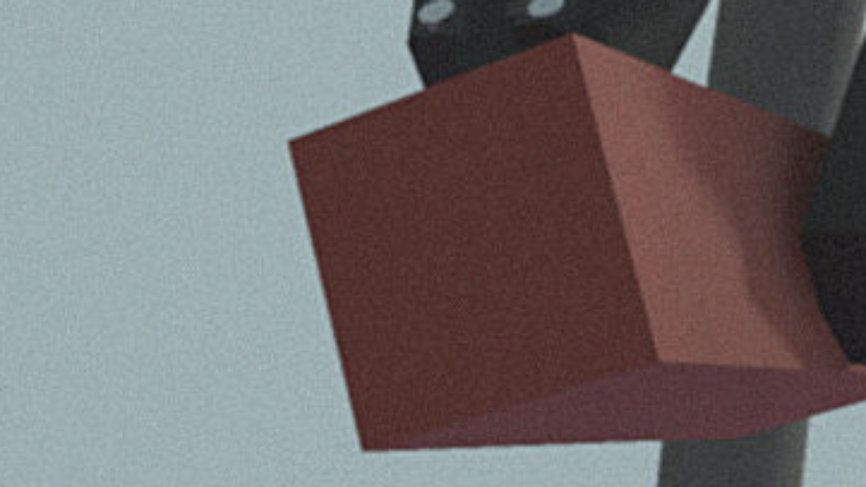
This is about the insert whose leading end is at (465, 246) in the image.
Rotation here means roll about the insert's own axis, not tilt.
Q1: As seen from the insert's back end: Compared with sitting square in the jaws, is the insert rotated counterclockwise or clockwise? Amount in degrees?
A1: 17° clockwise
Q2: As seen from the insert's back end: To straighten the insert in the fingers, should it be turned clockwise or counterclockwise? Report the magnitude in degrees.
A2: 17° counterclockwise
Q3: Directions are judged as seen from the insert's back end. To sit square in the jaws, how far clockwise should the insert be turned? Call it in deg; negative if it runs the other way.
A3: -17
